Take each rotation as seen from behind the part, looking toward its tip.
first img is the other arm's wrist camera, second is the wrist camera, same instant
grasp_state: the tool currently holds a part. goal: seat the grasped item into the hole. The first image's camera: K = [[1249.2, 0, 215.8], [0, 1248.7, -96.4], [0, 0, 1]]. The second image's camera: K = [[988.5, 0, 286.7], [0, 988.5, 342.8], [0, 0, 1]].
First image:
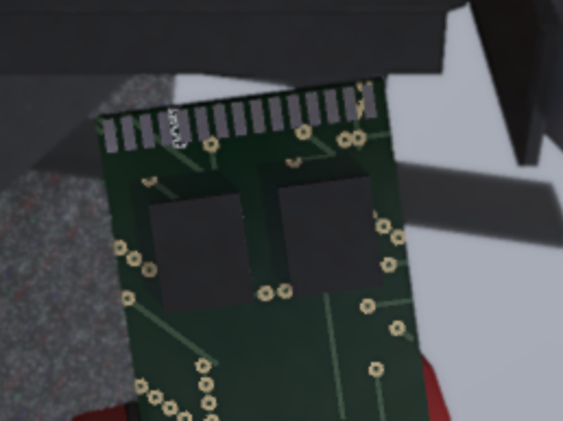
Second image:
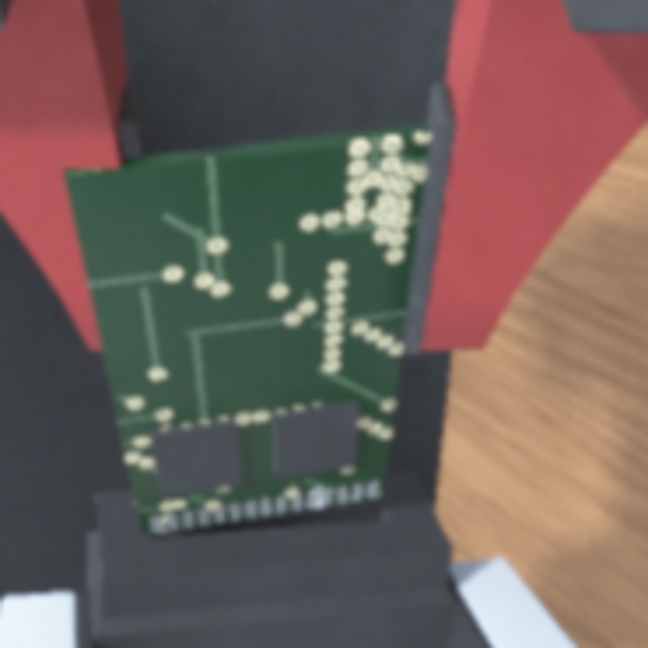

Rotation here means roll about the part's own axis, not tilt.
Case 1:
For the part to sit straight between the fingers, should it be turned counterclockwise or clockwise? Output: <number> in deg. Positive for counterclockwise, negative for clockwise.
-10.4
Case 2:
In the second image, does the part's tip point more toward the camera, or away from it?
Away
